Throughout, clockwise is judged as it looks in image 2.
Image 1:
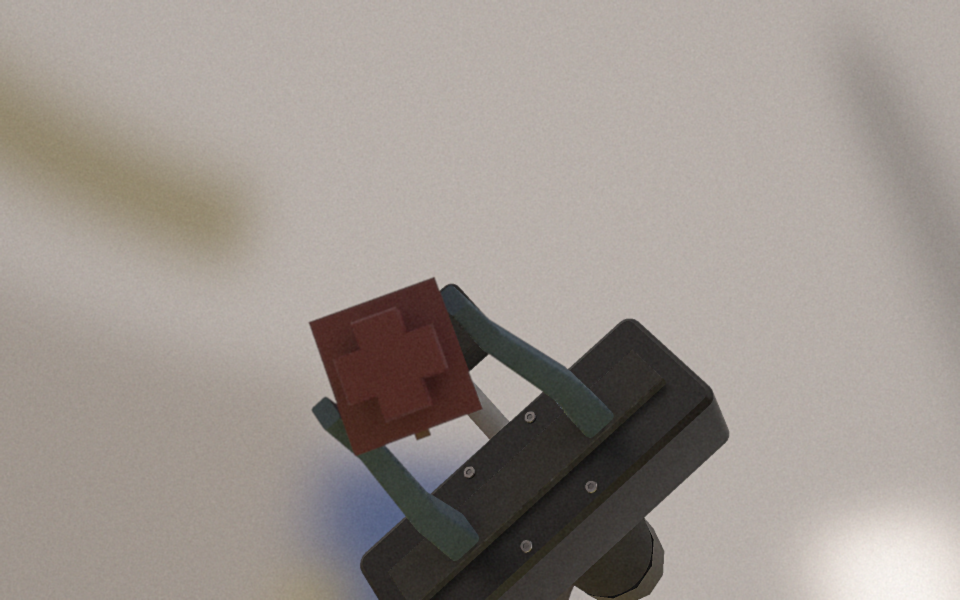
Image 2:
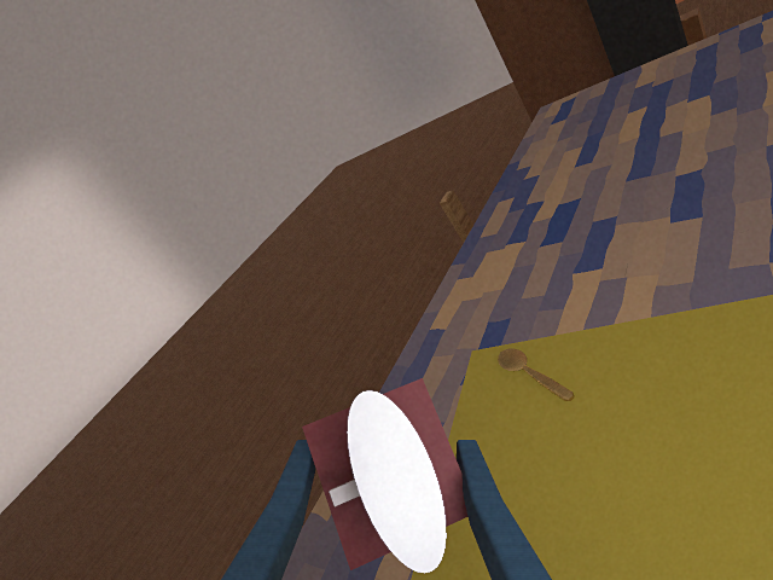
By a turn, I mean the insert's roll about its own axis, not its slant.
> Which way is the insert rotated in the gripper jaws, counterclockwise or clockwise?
counterclockwise
